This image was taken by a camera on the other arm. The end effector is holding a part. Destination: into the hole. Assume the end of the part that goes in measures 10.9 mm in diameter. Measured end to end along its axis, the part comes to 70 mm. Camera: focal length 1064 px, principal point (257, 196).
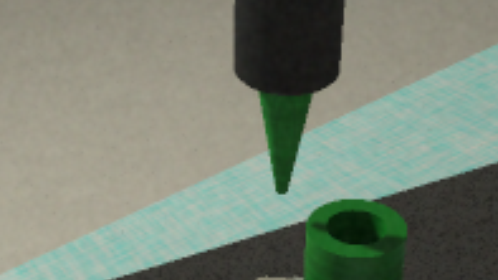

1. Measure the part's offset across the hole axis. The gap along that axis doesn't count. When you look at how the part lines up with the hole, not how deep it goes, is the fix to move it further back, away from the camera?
No

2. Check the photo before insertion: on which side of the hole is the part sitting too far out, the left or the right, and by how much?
The left, 14.2 mm

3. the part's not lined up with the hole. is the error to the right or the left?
to the left
